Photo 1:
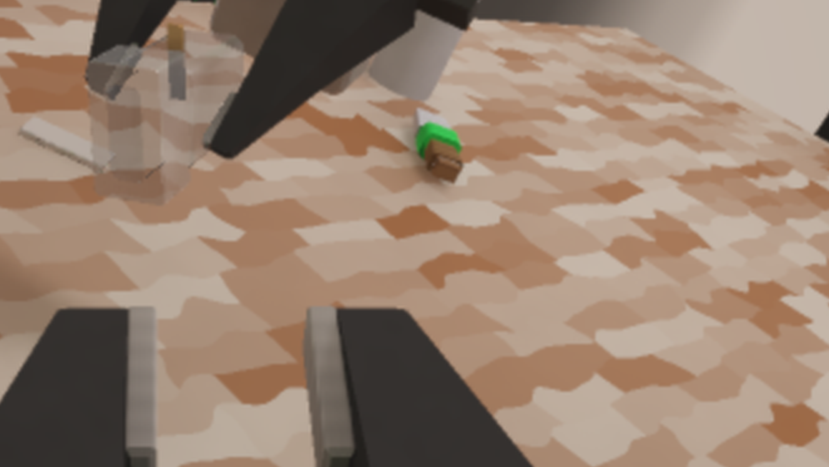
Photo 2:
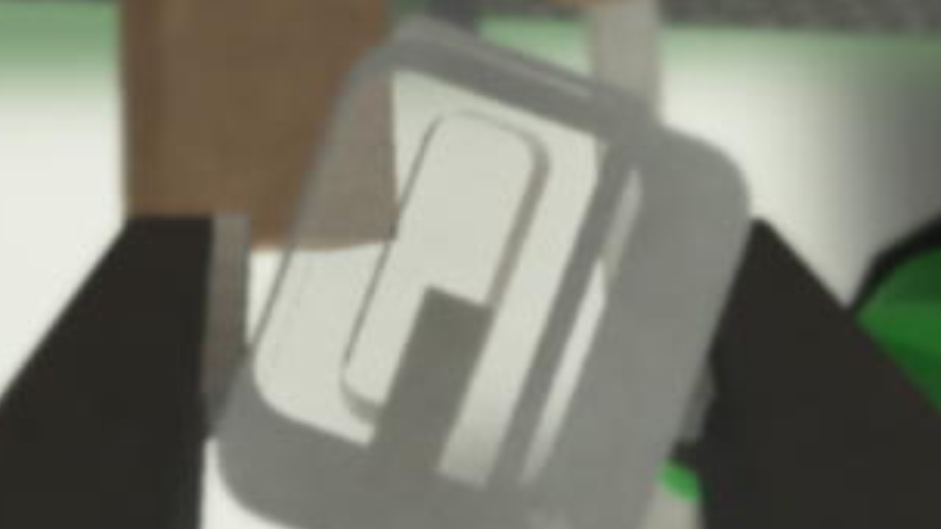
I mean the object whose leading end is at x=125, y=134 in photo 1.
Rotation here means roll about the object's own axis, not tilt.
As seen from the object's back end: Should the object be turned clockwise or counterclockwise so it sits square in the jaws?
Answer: Counterclockwise
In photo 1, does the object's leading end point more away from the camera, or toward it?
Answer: Toward
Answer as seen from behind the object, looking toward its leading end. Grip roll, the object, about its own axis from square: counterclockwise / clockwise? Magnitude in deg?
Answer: Clockwise, 20 degrees
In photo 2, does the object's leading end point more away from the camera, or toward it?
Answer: Away
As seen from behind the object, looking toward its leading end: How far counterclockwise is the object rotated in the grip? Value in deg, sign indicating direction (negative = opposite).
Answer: -20
